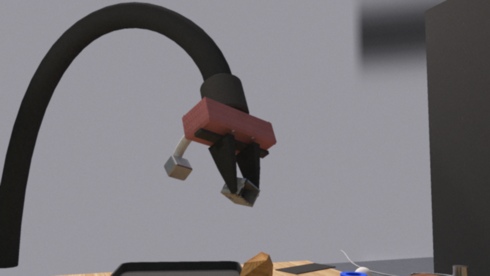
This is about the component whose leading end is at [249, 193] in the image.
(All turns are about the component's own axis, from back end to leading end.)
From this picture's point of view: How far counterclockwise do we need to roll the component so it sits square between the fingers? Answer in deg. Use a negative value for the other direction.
20
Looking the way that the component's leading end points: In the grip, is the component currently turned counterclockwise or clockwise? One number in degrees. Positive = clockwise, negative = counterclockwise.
-20
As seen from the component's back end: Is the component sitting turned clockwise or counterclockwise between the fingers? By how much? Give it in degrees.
Counterclockwise, 20 deg
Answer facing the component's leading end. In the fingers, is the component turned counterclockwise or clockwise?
Clockwise
